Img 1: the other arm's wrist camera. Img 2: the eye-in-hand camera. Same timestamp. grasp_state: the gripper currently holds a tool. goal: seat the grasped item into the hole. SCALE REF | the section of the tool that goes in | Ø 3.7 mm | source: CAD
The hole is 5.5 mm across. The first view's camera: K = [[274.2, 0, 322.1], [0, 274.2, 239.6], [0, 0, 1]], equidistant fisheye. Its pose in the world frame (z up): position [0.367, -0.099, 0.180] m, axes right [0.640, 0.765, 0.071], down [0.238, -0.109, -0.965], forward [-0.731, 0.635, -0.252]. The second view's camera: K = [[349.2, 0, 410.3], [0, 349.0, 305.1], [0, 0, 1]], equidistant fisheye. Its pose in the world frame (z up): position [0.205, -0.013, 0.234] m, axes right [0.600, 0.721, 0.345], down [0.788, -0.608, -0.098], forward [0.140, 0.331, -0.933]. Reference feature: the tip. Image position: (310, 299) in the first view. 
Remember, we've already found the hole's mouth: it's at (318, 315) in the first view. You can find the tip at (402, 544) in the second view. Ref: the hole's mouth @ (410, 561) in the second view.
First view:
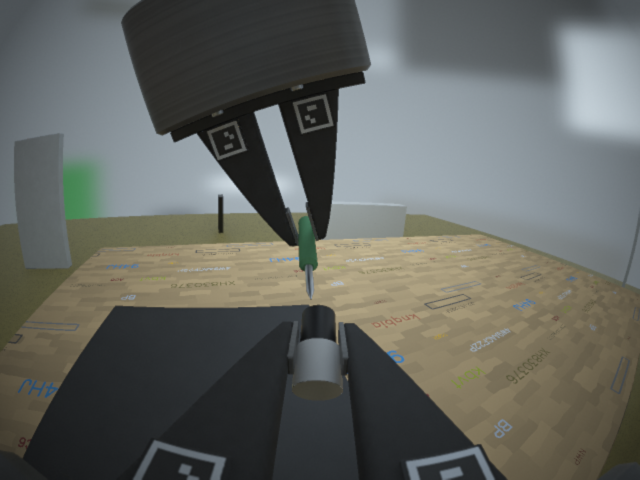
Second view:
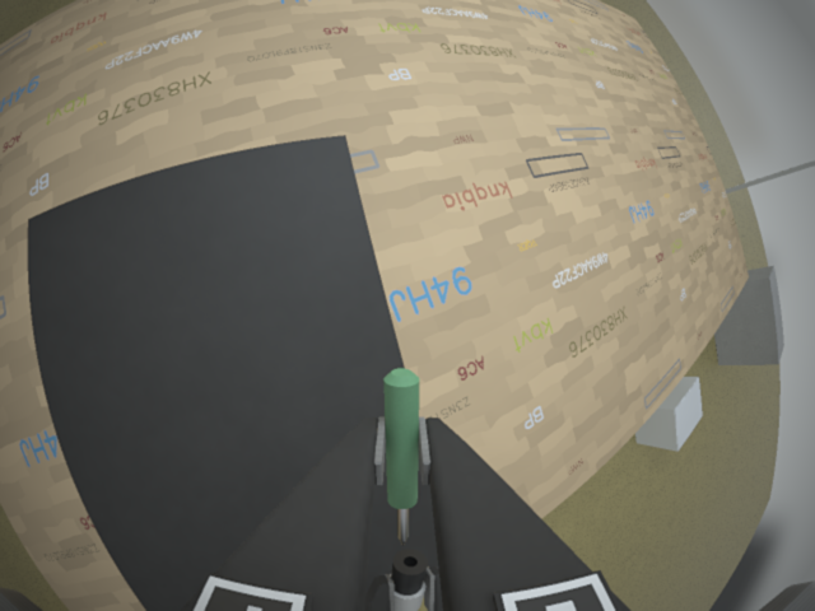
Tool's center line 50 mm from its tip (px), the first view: (306, 237)
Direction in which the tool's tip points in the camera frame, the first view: [0.08, 0.53, -0.84]
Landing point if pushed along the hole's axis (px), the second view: (400, 560)
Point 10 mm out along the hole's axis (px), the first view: (319, 297)
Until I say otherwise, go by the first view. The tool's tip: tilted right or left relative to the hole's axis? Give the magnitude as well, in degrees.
Right, 5°
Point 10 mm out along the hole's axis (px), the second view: (413, 546)
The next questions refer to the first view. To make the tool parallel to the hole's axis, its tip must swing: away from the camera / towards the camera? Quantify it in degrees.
Away, 2°
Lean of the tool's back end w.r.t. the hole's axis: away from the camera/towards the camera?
Away
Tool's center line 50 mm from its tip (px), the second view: (402, 435)
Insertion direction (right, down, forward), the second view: [-0.10, 0.97, 0.21]
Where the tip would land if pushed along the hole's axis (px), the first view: (309, 318)
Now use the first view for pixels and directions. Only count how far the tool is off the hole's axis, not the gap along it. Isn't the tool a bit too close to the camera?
No
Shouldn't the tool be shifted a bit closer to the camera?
Yes
